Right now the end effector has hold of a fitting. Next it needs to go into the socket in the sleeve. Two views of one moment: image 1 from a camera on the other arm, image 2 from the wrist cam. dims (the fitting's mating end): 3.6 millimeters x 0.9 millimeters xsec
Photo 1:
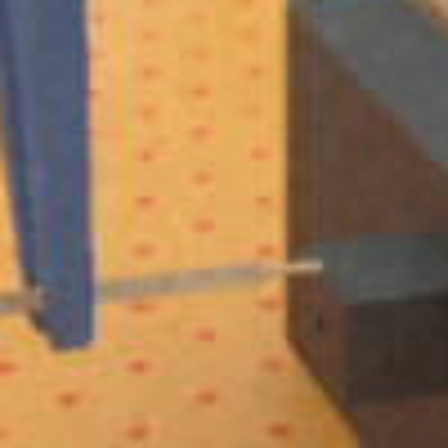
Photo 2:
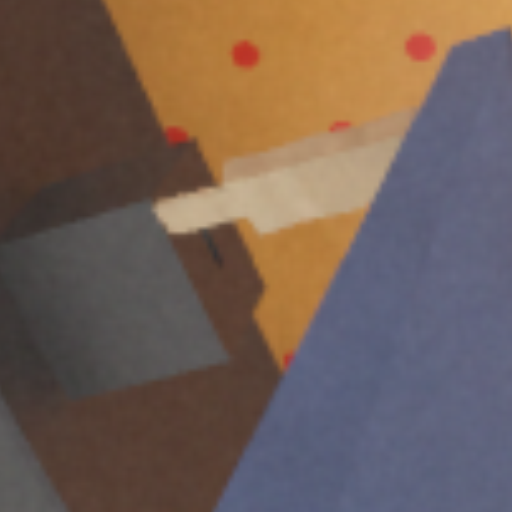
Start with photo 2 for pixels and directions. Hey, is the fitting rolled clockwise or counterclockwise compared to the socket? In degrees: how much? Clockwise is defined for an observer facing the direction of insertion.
Hard to tell from this view: somewhere between 4° counterclockwise and 50° counterclockwise. I'd look again from closer, or from another side.
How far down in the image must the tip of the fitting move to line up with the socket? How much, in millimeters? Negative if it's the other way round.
3.1
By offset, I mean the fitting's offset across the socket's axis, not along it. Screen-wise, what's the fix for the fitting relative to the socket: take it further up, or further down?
Take it further down on the screen.
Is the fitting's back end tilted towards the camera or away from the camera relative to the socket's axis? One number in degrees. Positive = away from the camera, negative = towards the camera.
1
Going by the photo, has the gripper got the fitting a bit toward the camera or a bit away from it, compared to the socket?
A bit toward the camera, 13.1 mm.
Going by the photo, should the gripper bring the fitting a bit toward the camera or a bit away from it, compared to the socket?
A bit away from the camera, 13.1 mm.
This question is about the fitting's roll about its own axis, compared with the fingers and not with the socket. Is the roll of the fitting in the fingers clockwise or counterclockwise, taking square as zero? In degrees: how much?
Hard to tell from this view: somewhere between 3° clockwise and 43° counterclockwise. I'd look again from closer, or from another side.
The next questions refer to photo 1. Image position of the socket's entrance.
x=321, y=327
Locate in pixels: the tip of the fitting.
x=319, y=265
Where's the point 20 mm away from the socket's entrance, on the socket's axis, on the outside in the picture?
x=146, y=352
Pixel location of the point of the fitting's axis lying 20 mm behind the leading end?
x=133, y=287
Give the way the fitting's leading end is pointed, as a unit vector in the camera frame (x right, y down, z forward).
[0.95, -0.15, 0.28]
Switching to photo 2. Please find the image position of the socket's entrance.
x=211, y=246
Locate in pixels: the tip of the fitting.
x=163, y=219
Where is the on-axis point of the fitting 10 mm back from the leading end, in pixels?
x=281, y=187
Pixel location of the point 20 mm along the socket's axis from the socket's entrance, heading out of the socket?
x=429, y=180
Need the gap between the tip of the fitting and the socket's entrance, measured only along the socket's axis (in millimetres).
2.9
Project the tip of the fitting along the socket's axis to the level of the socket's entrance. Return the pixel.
x=131, y=229
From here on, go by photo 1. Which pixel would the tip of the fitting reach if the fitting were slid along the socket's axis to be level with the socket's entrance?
x=345, y=261
